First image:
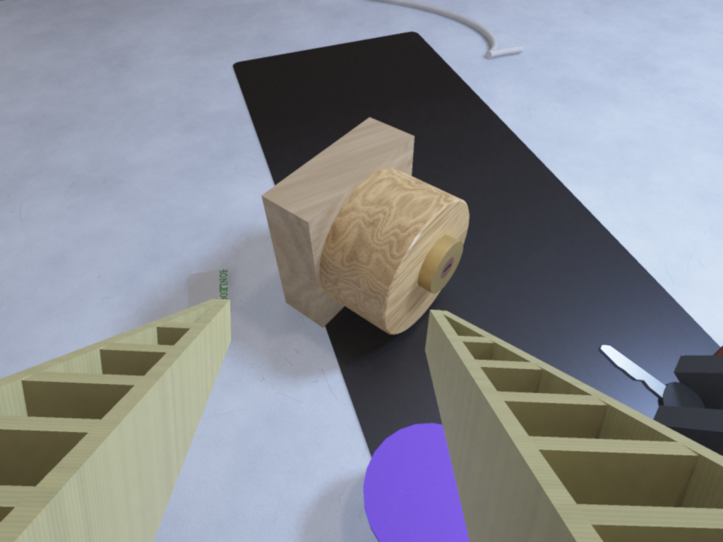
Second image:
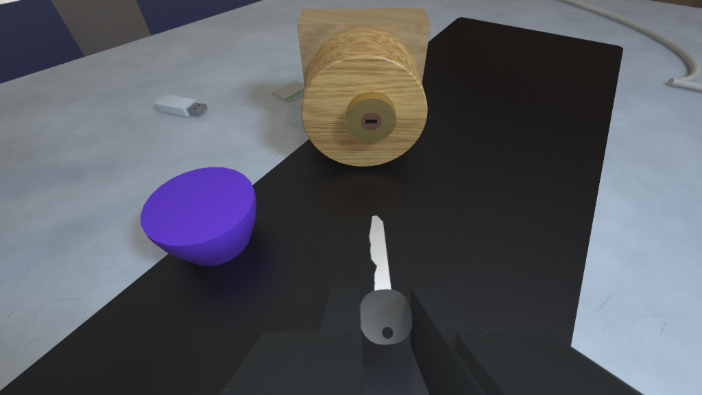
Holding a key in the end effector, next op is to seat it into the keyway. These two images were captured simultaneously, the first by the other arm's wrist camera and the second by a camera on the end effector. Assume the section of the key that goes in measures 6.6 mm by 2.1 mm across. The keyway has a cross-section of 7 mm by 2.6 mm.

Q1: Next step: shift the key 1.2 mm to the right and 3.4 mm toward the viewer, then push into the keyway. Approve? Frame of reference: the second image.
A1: No. That move goes the wrong way. Swing the key's back end 2.7 degrees to the left and 18.1 degrees toward the viewer, pivoting on its tip. Shift the key 1.2 mm to the right and 3.4 mm away from the viewer. Then slide it straight in.
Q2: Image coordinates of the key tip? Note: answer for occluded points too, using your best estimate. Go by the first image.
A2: (600, 347)
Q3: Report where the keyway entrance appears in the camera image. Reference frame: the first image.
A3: (447, 267)
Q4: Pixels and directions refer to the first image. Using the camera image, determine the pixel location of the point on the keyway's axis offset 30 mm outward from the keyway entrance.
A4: (499, 296)
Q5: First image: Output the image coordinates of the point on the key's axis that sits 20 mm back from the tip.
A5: (639, 376)
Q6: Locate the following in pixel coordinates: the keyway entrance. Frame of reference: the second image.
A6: (371, 121)
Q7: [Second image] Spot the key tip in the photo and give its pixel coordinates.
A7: (374, 216)
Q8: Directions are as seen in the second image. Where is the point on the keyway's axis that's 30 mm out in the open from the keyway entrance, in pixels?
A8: (373, 152)
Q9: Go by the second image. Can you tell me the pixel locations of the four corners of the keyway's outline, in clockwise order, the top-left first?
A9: (365, 119), (377, 119), (376, 123), (365, 123)
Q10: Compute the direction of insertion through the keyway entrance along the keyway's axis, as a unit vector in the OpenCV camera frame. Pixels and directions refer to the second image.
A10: [0.00, -0.73, 0.69]
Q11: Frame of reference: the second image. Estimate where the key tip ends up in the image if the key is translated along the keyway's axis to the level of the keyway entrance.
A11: (368, 116)
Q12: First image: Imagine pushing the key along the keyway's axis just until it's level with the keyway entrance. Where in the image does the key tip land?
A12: (446, 265)
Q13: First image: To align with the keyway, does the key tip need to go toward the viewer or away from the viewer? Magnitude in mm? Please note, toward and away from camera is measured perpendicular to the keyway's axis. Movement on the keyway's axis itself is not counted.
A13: Away, 3.5 mm
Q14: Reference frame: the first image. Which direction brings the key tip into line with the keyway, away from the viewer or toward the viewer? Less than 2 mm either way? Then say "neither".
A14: Away
